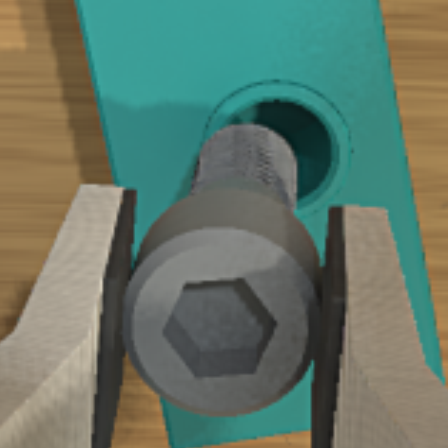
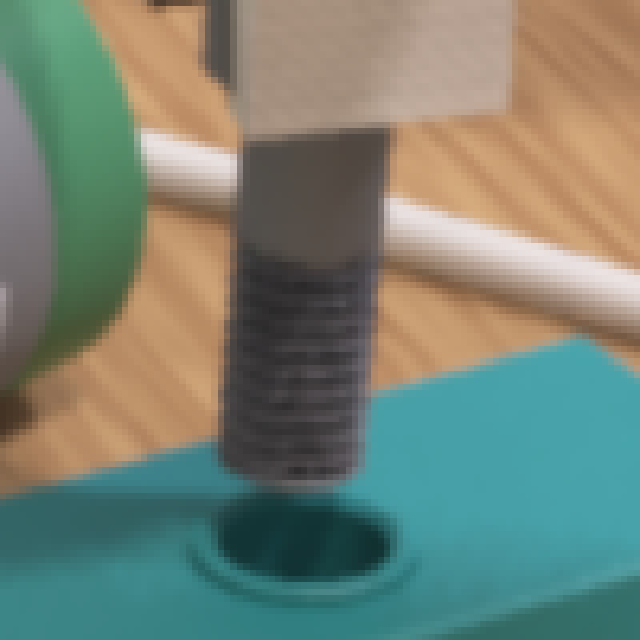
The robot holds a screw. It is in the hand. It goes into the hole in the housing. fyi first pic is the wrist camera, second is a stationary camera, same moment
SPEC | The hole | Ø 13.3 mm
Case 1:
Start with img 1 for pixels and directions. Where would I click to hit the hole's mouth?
(276, 155)
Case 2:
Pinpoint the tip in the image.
(247, 171)
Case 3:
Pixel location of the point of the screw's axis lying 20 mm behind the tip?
(236, 233)
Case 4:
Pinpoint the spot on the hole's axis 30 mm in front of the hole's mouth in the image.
(272, 268)
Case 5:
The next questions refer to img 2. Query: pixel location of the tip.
(288, 461)
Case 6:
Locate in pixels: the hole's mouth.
(304, 535)
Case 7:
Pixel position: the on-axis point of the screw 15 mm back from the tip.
(304, 281)
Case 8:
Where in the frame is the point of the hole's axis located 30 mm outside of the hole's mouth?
(313, 181)
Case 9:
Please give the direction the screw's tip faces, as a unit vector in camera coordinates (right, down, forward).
[-0.06, 0.96, 0.28]
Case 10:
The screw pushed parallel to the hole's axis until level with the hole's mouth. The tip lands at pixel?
(287, 516)
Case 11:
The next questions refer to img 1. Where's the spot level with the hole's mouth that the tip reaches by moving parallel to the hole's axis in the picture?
(248, 155)
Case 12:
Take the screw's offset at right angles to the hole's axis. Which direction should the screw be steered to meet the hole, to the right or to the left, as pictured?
It should be steered to the right.
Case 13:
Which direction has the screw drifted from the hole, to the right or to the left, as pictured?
It has drifted to the left.
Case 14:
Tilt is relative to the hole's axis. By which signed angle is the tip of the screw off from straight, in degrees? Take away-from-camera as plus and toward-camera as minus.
+4°
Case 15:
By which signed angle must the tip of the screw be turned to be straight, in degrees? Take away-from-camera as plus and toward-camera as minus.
-4°
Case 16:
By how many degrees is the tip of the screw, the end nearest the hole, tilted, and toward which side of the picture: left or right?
2° to the right
